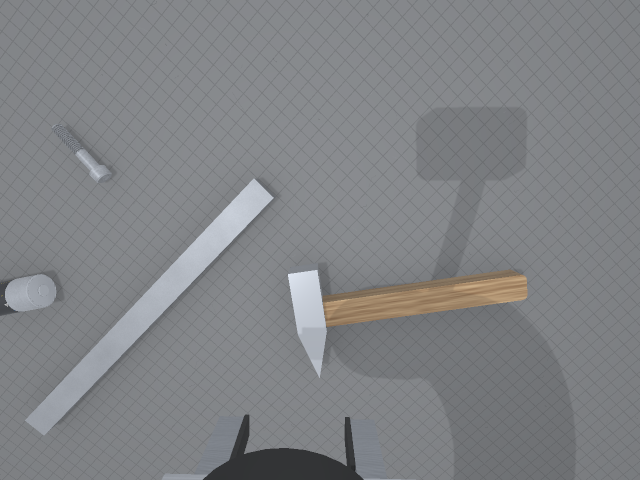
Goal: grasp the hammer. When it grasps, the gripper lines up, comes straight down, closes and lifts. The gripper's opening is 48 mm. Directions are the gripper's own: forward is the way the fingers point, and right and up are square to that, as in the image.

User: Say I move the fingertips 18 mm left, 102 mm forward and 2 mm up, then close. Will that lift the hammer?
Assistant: No.
